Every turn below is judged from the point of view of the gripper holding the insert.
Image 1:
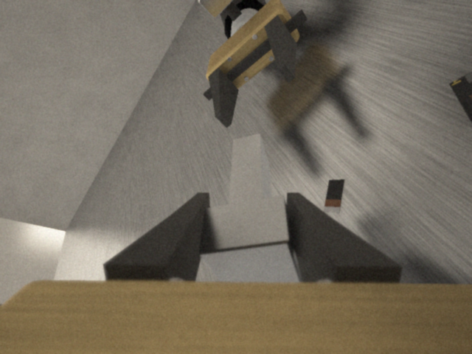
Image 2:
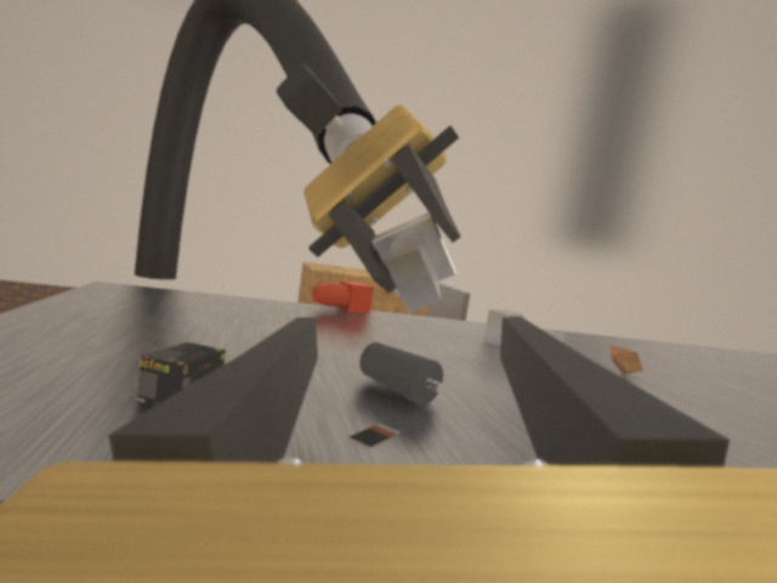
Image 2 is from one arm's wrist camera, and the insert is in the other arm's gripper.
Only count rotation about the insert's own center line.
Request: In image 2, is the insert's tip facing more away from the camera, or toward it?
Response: toward

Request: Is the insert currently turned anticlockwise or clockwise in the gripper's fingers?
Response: anticlockwise
